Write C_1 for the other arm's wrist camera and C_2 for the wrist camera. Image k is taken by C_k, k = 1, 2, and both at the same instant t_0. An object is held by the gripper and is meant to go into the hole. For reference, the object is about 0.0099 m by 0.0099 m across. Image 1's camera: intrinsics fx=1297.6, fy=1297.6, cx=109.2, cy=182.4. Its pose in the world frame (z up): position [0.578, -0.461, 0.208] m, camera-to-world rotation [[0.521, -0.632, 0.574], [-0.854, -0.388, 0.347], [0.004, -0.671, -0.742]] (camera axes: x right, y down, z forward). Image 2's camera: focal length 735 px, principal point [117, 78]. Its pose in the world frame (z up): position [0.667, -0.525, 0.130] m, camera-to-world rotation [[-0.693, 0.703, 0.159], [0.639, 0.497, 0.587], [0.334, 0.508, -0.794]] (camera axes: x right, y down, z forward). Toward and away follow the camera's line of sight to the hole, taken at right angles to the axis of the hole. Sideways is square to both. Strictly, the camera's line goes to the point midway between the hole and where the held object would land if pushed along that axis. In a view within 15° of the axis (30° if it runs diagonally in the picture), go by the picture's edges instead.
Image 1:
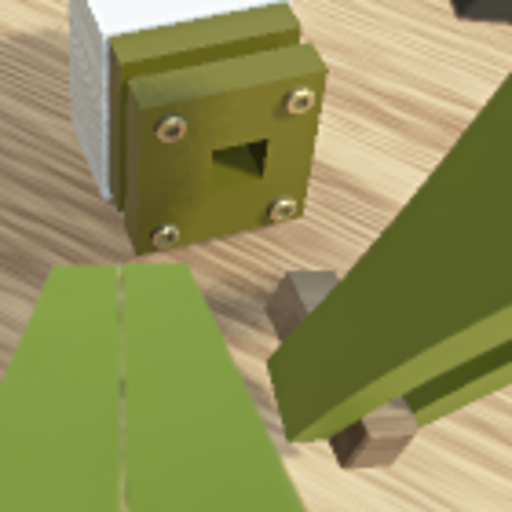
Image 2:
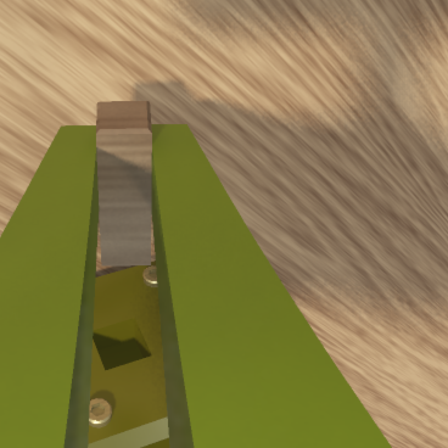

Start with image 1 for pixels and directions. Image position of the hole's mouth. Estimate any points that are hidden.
[238, 165]
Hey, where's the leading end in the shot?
[297, 286]
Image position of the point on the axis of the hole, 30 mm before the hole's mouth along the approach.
[298, 283]
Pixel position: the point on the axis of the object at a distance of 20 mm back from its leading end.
[344, 378]
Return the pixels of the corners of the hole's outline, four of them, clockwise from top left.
[212, 150], [268, 138], [263, 178], [209, 190]
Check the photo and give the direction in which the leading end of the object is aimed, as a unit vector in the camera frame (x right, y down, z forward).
[-0.29, -0.71, 0.64]
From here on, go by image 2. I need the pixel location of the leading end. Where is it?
[125, 249]
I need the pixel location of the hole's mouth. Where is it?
[120, 343]
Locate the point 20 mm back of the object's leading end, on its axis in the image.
[124, 176]
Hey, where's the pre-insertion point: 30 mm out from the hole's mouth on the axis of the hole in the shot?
[118, 251]
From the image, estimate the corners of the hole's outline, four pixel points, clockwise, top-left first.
[89, 331], [134, 317], [152, 355], [105, 370]
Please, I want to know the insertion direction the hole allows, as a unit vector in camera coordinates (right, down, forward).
[0.02, 0.84, 0.54]
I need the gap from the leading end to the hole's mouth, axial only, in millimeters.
31.8
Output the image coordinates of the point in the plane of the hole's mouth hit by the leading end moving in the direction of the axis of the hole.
[127, 347]
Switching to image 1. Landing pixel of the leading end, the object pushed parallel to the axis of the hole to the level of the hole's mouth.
[233, 159]
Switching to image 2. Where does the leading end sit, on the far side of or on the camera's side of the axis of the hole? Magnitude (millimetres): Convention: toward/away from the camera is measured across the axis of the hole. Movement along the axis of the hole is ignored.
1.3 mm to the camera's side
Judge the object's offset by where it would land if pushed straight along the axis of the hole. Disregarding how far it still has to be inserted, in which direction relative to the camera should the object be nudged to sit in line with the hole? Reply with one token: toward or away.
away
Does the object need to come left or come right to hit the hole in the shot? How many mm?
Left, 1.6 mm
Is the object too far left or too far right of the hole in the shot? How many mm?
Right, 1.6 mm
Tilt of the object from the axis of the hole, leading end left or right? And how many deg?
0.0°
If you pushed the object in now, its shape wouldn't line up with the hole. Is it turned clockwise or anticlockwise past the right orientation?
It's turned clockwise past it.
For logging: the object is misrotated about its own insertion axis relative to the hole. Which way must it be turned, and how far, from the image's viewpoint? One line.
counterclockwise 19.4 degrees
